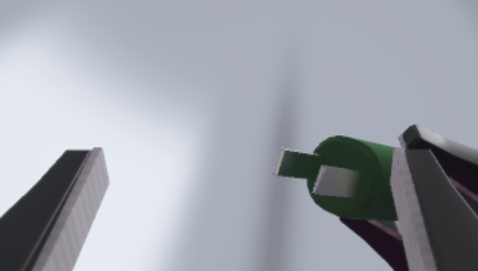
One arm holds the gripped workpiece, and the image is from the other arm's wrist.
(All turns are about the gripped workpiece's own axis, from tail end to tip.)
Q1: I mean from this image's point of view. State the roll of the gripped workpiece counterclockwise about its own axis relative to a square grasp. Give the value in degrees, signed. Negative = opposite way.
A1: 29.1
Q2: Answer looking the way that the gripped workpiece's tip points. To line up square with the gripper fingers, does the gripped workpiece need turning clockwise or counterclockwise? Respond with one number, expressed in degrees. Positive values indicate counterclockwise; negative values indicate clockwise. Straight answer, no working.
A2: 29.1
